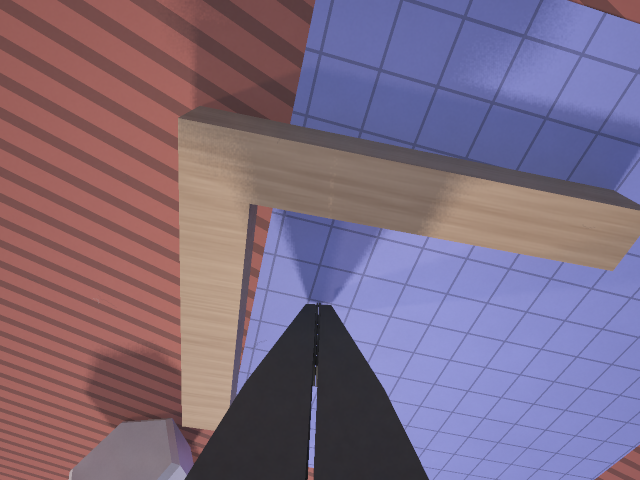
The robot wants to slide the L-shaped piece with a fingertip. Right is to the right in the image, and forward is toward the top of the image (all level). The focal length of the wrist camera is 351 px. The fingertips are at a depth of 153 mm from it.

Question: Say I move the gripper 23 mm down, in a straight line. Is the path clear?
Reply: No.

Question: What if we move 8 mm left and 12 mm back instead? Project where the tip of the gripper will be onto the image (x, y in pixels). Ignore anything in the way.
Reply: (300, 331)

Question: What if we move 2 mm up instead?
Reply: (318, 315)
